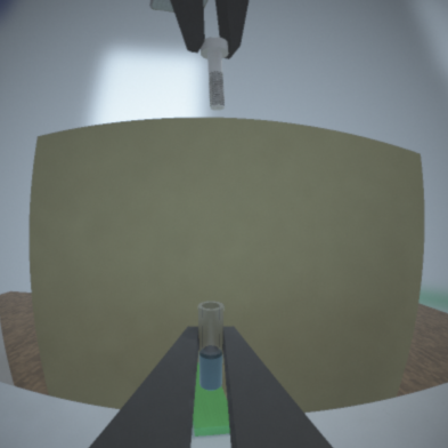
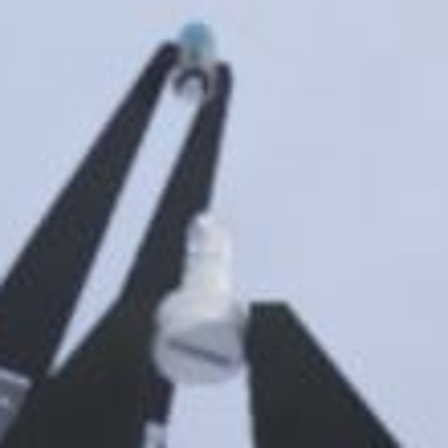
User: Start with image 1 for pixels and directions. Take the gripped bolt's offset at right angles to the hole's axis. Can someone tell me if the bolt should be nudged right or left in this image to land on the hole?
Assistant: It should be nudged left.
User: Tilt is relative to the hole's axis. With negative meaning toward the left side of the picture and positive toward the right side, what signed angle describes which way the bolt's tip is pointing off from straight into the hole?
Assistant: +2°
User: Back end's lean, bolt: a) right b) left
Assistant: b
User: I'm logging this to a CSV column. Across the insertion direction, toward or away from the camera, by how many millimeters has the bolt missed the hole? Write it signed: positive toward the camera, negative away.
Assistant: -2.7
